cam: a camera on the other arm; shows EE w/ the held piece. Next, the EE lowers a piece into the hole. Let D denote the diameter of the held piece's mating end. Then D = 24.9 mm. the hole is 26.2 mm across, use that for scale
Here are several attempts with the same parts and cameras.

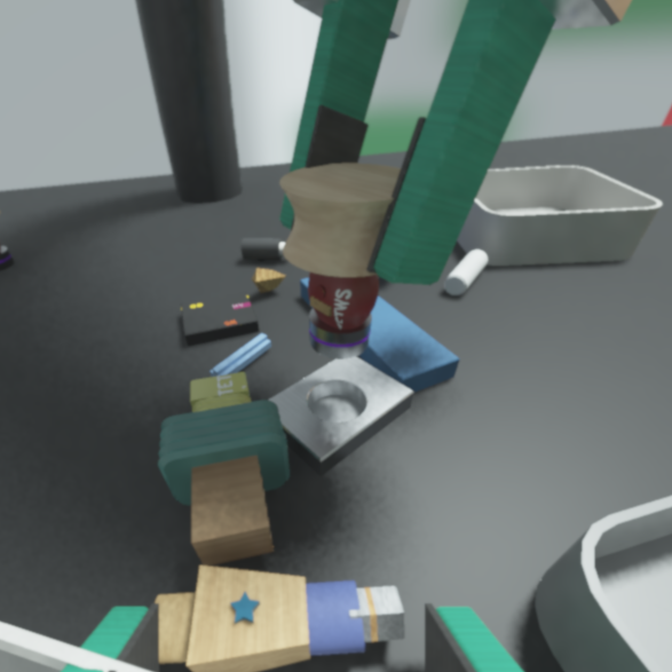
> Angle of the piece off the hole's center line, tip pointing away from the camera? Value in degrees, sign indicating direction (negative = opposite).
0
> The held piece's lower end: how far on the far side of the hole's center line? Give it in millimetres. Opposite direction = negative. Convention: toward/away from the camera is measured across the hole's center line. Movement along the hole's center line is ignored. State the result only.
10.3
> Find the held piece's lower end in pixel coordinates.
(338, 341)
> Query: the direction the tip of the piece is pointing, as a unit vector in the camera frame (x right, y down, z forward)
[0.03, 0.73, 0.68]

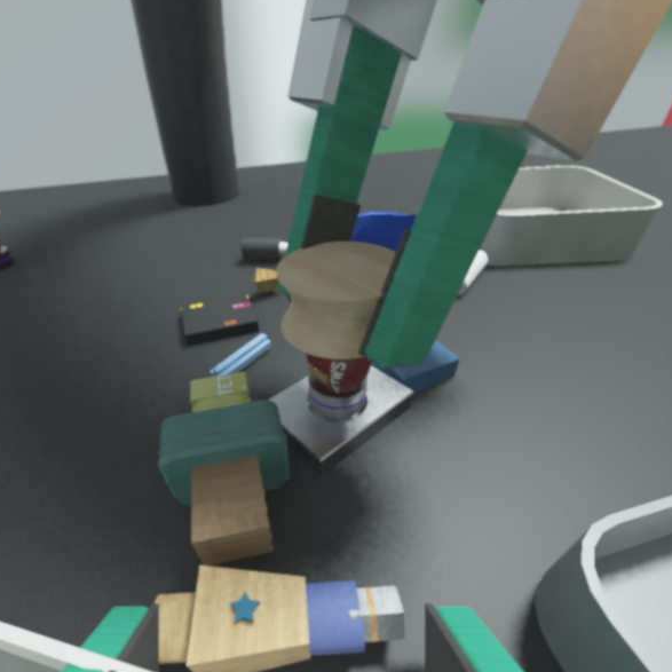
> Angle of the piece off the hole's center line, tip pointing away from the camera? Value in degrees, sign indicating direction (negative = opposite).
0
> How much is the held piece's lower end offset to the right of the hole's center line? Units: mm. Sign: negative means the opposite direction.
0.0
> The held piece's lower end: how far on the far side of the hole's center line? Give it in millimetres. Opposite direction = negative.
0.0
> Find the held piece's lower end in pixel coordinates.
(336, 398)
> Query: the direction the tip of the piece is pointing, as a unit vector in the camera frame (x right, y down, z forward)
[0.06, 0.73, 0.68]

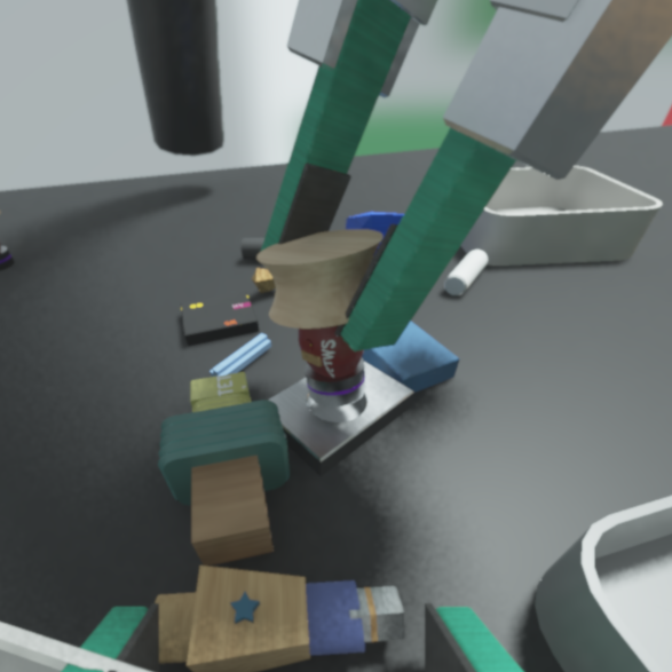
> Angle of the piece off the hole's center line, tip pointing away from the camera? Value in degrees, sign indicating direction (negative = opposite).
-10
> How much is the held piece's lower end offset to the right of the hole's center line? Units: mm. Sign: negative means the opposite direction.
0.0
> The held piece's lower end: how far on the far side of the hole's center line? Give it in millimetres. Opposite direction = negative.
-0.2
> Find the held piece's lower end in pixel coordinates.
(337, 391)
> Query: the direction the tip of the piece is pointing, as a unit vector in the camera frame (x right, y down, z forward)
[0.17, 0.83, 0.53]

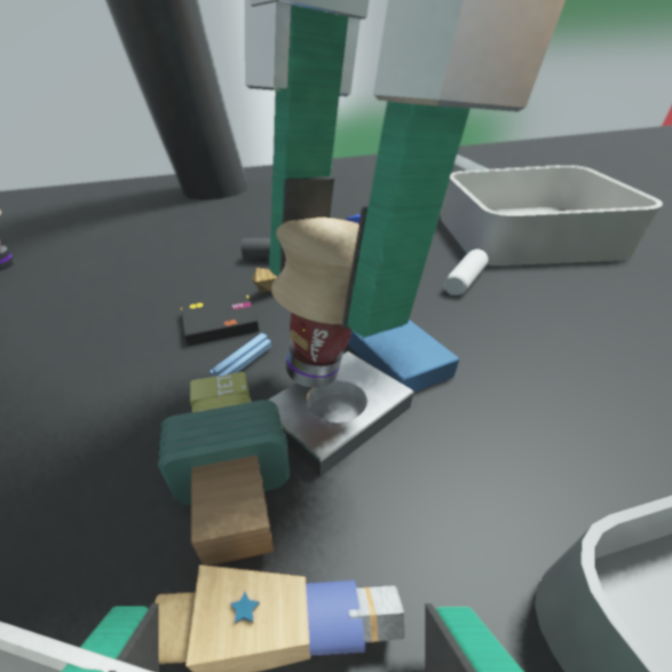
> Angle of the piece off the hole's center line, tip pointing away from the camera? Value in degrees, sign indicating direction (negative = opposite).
-1
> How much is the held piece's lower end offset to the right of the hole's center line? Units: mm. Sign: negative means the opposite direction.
-11.7
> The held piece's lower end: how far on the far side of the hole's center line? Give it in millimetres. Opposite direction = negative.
14.9
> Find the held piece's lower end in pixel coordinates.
(311, 370)
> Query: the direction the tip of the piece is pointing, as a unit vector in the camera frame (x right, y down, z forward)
[-0.12, 0.73, 0.67]

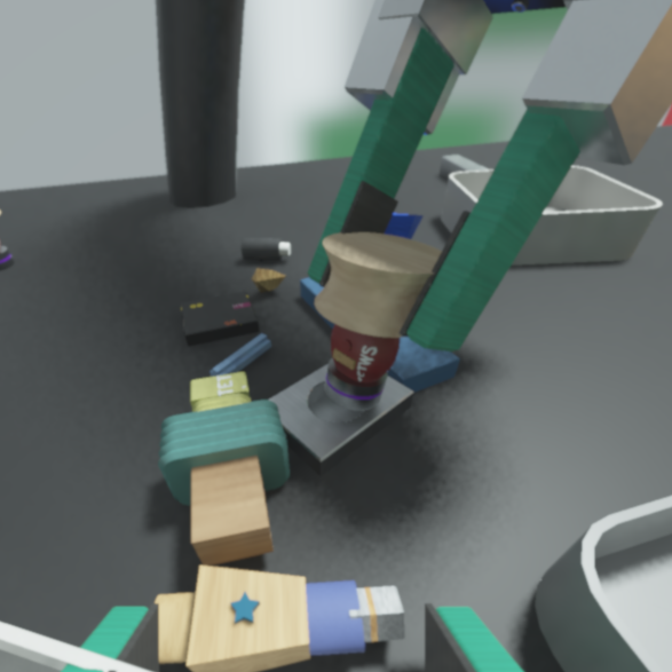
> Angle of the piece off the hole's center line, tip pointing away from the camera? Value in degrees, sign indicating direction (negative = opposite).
-7
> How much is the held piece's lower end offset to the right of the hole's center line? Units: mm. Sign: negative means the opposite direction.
6.5
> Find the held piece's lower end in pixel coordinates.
(352, 392)
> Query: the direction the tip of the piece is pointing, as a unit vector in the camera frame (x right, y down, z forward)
[-0.10, 0.80, 0.60]

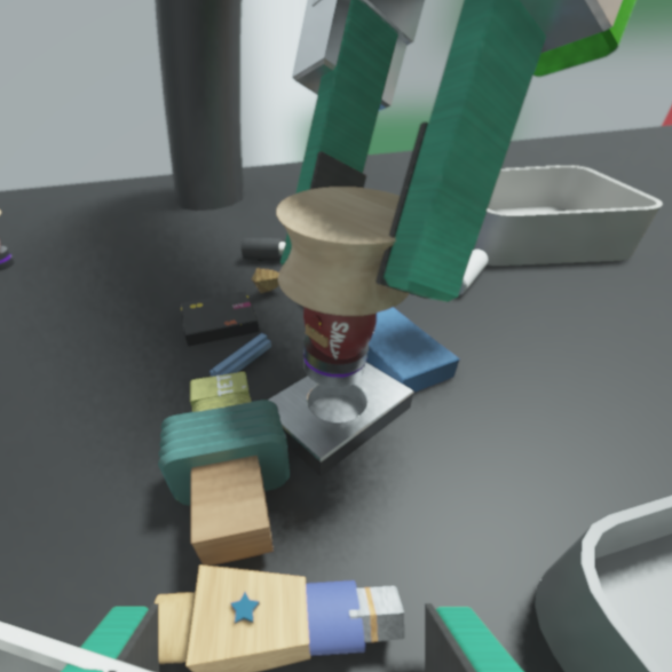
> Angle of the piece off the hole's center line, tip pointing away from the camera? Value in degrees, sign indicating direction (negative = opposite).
2
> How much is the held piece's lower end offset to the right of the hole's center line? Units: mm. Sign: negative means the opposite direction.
-1.9
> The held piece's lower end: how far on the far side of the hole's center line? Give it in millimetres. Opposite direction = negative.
-1.0
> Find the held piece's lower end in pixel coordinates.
(333, 367)
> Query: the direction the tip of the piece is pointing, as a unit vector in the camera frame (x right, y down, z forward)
[-0.01, 0.71, 0.71]

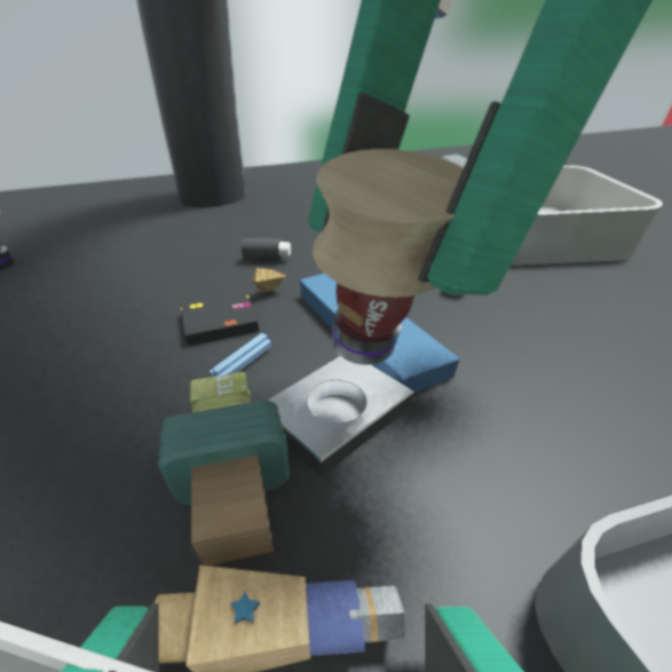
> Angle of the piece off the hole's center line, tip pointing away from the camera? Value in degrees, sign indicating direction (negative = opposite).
8
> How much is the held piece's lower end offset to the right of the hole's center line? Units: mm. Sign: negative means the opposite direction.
9.3
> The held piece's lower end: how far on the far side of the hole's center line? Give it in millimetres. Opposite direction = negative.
3.9
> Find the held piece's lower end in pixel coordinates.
(362, 343)
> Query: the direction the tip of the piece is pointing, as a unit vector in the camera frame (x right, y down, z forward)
[-0.01, 0.62, 0.79]
